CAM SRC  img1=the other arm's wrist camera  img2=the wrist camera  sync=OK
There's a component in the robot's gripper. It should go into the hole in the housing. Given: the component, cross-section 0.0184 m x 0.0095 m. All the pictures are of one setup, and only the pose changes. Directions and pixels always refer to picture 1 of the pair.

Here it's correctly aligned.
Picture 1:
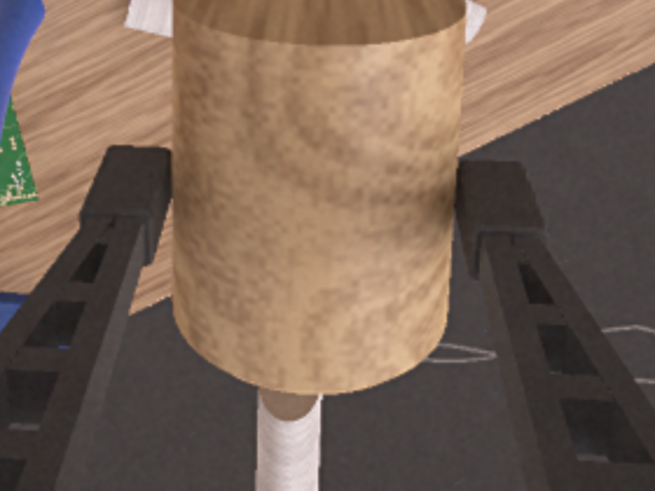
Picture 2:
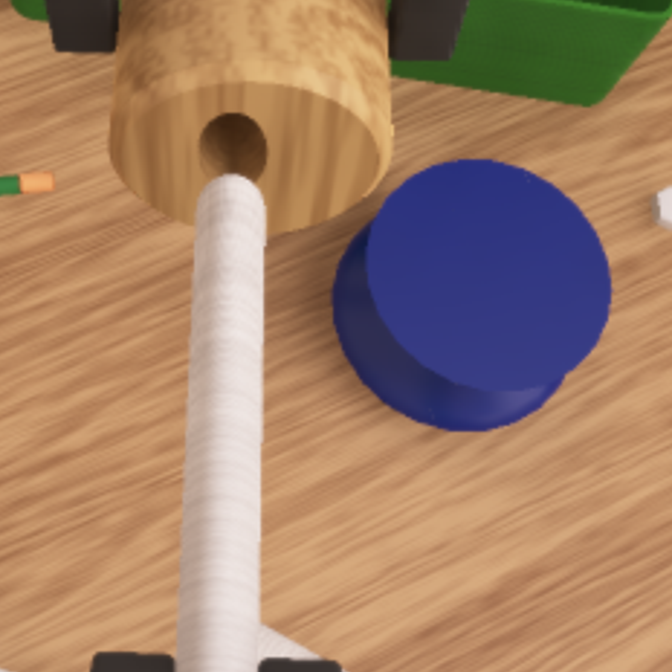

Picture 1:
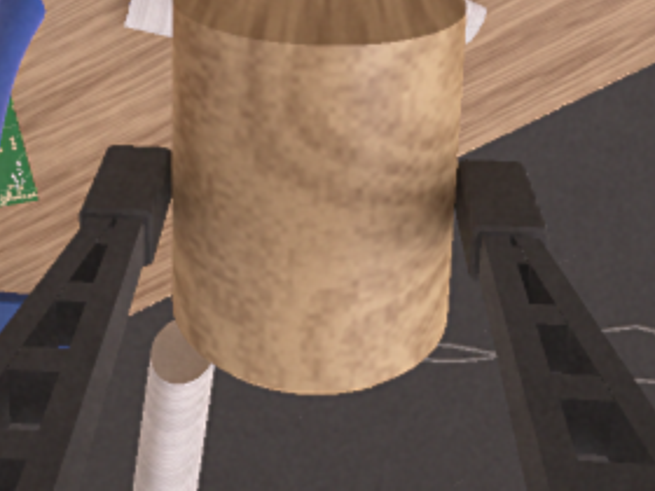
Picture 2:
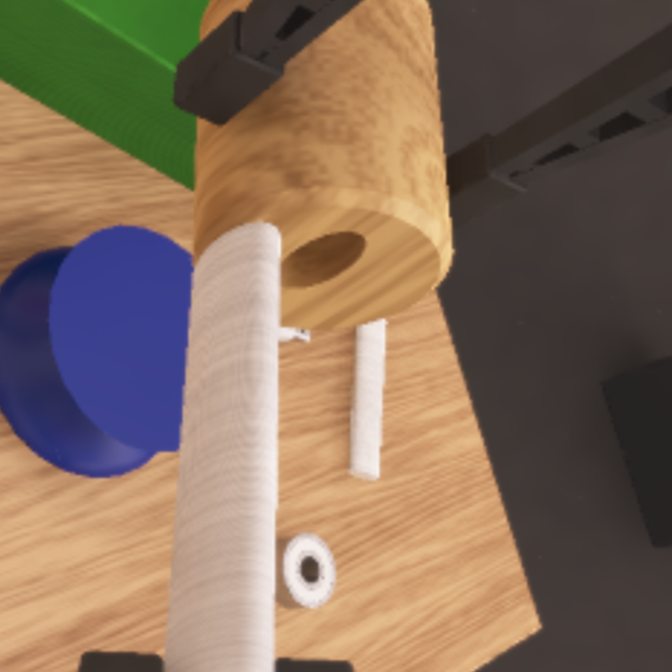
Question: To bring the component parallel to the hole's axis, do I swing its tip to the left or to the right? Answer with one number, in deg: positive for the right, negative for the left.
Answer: -6.9
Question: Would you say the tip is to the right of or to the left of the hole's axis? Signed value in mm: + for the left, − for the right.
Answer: 15.9
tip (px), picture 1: [184, 348]
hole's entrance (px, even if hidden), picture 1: [291, 318]
